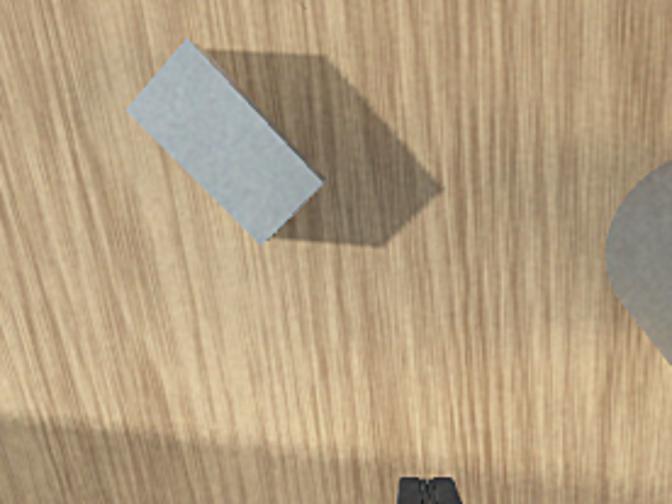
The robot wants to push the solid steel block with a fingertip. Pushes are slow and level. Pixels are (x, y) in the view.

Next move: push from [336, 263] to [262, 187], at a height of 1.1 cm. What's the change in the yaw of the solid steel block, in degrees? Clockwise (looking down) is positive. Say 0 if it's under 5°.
0
